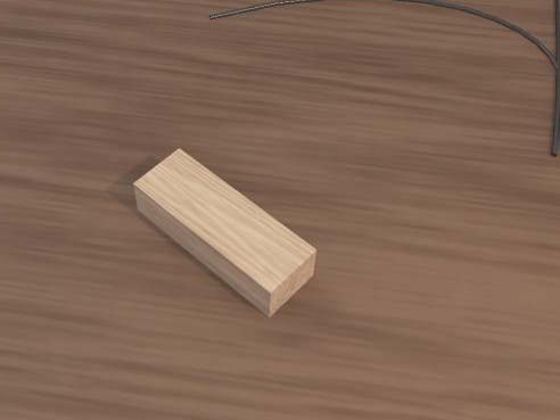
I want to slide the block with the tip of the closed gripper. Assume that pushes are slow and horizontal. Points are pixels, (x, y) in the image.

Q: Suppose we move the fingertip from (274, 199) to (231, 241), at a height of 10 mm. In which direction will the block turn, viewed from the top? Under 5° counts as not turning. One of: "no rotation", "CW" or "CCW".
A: CW
